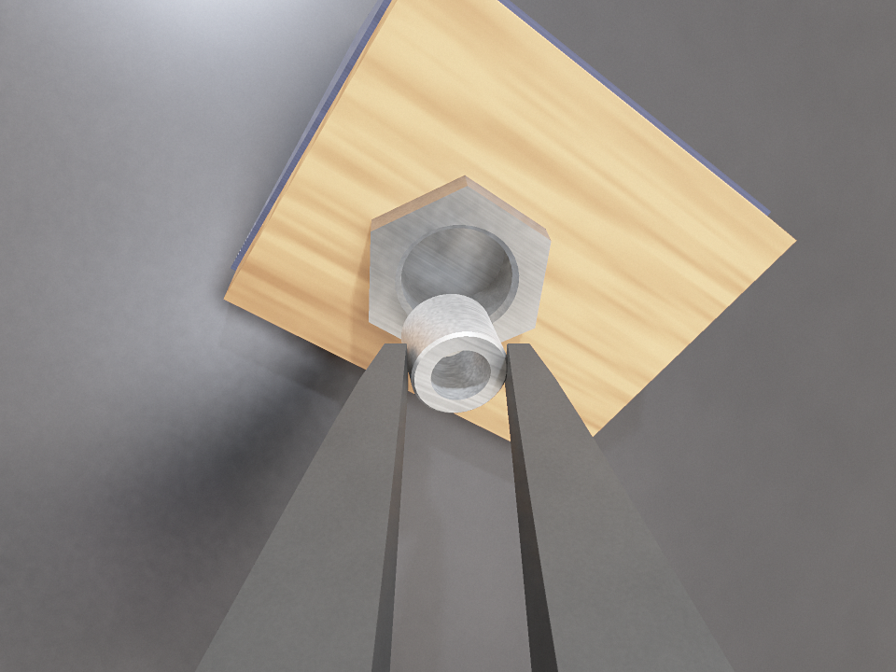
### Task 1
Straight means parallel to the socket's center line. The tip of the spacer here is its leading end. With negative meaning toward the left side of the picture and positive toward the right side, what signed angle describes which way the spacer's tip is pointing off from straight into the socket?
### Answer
-7°

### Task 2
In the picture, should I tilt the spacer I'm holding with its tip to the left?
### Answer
No

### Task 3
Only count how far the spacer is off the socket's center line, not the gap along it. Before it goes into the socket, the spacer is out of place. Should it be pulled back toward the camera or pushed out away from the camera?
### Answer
Pulled back

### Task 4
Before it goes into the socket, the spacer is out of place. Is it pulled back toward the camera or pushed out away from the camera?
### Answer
Pushed out

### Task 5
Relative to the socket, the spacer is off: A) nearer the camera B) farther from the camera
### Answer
B

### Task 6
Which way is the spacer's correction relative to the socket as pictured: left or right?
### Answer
Right
